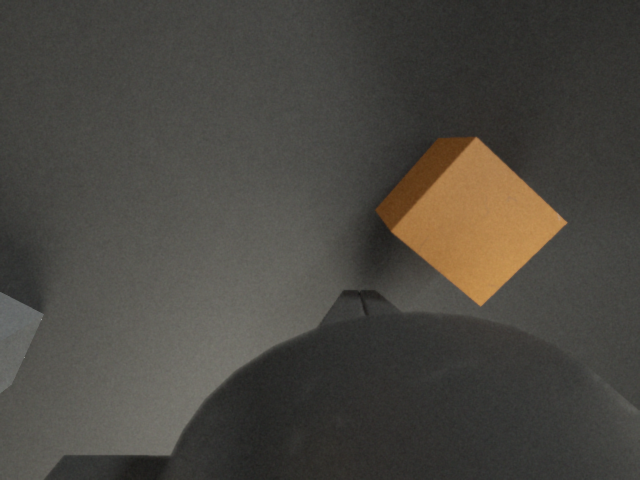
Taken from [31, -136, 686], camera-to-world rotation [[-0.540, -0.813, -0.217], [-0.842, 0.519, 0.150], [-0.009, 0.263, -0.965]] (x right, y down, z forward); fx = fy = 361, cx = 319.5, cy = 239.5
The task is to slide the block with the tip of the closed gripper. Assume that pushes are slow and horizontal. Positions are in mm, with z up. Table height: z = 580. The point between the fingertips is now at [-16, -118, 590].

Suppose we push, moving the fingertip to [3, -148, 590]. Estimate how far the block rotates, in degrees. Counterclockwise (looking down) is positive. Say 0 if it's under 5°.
-41

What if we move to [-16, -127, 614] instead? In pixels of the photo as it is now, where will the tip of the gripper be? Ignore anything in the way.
[402, 343]

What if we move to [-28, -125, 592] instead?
[402, 339]
